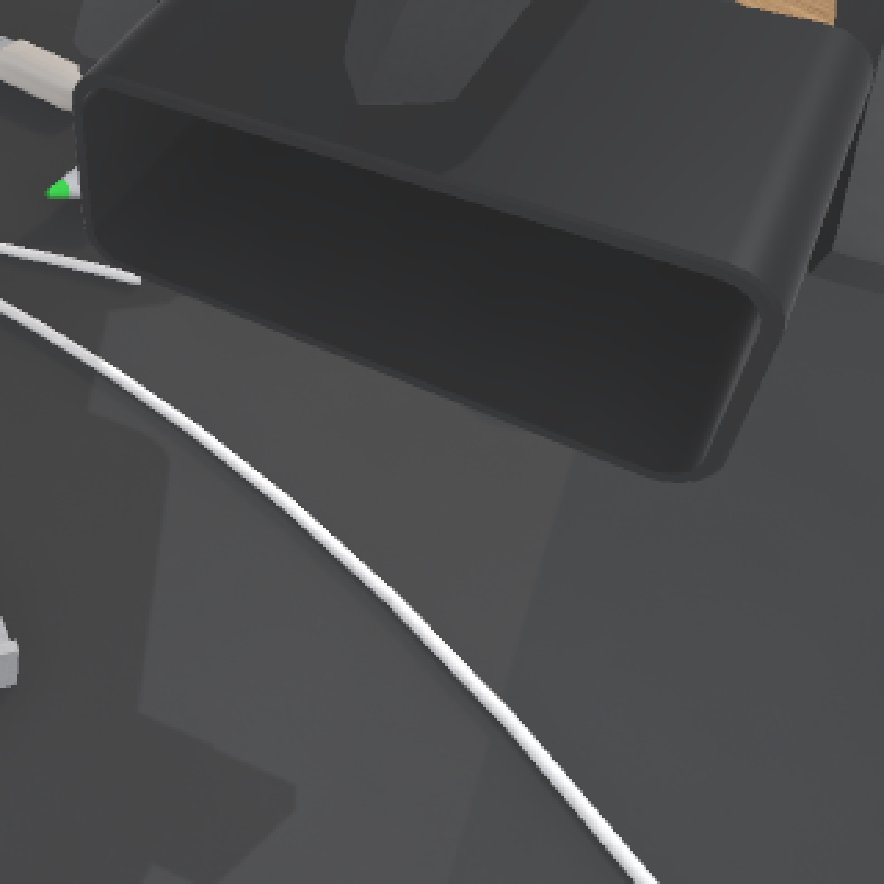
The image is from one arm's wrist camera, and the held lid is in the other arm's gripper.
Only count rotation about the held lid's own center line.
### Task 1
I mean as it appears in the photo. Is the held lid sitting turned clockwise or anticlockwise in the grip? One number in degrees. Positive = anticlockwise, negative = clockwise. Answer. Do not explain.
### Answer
+6

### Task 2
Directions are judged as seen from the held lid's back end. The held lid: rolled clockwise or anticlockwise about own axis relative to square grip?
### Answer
clockwise

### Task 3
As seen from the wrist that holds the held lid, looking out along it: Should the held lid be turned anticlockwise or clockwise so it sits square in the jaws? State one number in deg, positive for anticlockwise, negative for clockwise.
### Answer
+6
